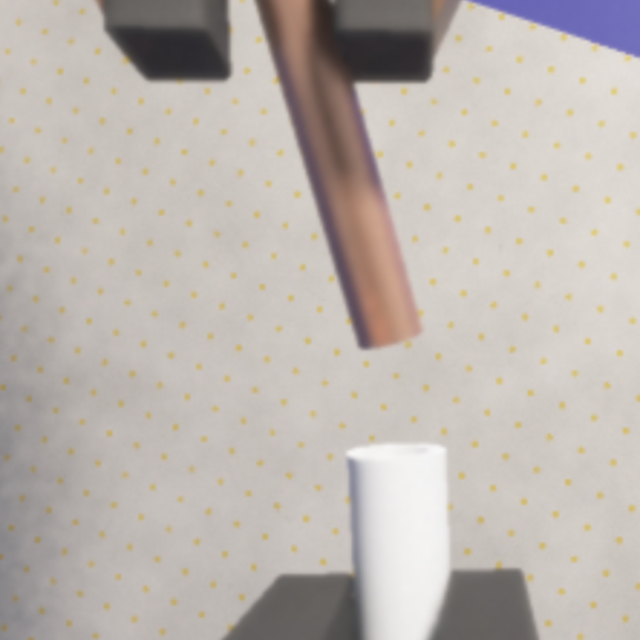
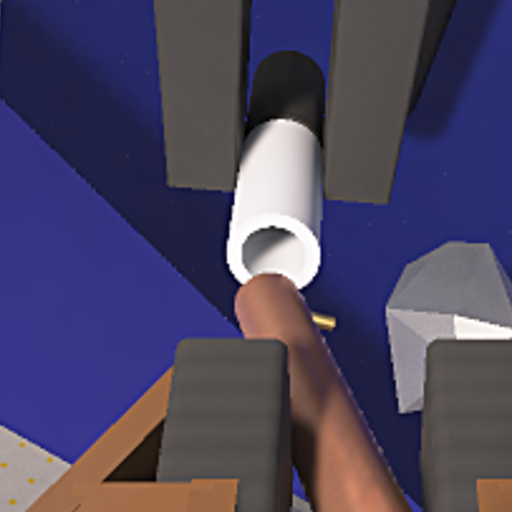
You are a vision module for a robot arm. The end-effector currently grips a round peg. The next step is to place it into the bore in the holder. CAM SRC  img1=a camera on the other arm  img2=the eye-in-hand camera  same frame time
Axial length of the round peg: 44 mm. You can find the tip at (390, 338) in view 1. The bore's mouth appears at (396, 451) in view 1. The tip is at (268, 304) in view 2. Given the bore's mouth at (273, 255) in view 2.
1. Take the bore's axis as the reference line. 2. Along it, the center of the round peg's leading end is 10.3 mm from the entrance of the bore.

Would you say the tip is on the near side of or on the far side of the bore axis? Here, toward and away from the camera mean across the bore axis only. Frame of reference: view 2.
Near side
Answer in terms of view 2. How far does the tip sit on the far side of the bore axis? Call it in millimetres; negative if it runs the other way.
-1
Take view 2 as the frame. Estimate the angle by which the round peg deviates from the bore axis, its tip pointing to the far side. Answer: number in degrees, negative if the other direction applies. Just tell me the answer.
11
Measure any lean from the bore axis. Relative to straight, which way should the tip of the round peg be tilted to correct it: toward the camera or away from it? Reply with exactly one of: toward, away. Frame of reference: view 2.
toward
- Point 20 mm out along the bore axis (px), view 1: (387, 228)
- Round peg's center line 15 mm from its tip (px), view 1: (342, 170)
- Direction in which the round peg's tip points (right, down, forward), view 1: [0.23, 0.92, 0.32]
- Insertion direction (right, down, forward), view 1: [0.02, 0.99, 0.15]
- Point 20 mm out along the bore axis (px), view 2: (262, 380)
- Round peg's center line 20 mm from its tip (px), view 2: (315, 409)
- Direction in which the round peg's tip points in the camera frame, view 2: [-0.24, -0.49, 0.84]
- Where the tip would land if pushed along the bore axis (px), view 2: (273, 244)
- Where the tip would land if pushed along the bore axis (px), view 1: (395, 453)
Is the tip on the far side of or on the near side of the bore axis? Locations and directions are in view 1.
Near side
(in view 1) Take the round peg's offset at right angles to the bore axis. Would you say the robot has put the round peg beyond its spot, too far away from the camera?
No
